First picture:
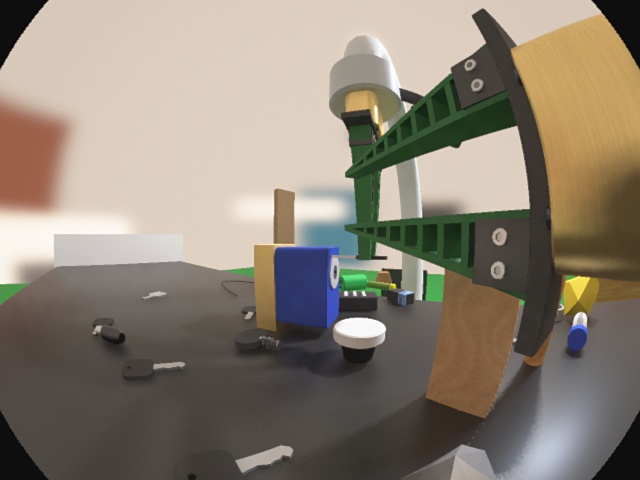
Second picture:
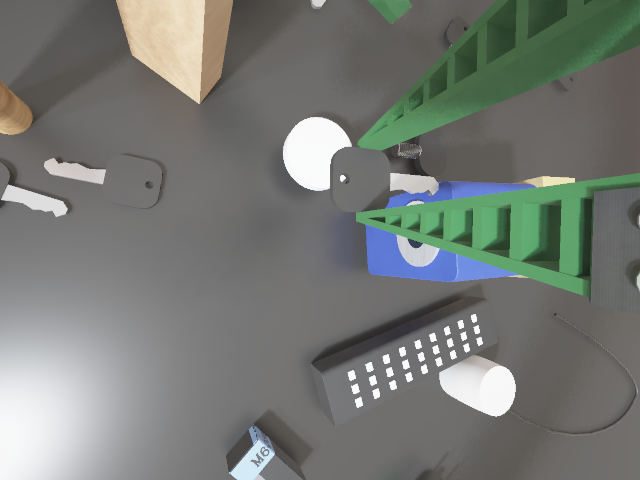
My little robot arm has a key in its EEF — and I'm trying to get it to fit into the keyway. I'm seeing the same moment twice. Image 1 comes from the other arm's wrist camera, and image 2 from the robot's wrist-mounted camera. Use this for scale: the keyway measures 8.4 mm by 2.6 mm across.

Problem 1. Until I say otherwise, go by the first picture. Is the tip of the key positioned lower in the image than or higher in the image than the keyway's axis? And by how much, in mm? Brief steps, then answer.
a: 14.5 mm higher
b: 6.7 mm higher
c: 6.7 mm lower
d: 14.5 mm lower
Tip at x=329, y=256, keyway at x=335, y=272
Gap along the axis ≈ 0.2 mm
Pushed straight in, it lands at x=329, y=256
Its miss has a component of 15.7 px up in the image
Scale that way ≈ 1.08 px/mm
Offset = 15.7 / 1.08 = 14.5 mm
Answer: a
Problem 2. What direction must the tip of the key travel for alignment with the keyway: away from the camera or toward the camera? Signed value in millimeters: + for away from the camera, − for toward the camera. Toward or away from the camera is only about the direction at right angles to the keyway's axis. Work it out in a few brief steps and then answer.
The first picture: tip at x=329, y=256, keyway at x=335, y=272
The second picture: tip at x=436, y=187, keyway at x=415, y=233
Let g be the gap along the axis, d the offset away from the first picture's camera, and s the offset downward in the first picture
s ≈ -14.5 mm
In the first picture it looks -5.4 mm out along the axis: 0.97 g + 0.26 d + 0.01 s = -5.4
In the second picture it looks -20.1 mm across the axis (down is positive): 1.0 d - 0.07 s = -20.1
Solving: g = 0.2 mm, d = -21.1 mm
Answer: 21.1
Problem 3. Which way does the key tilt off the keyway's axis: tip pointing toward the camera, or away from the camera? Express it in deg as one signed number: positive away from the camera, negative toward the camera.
3
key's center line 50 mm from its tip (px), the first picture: x=386, y=258
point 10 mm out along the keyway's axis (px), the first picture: x=345, y=272
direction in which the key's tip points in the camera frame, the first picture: [-0.93, -0.01, 0.37]
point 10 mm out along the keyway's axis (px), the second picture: x=398, y=234
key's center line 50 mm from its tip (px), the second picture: x=331, y=178
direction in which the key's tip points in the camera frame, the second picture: [0.94, 0.01, 0.35]
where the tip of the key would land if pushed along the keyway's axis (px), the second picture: x=437, y=187
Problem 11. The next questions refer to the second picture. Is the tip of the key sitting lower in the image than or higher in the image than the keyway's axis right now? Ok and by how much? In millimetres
higher, 21.4 mm
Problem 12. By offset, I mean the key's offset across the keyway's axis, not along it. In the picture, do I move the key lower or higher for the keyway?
Move it lower in the picture.
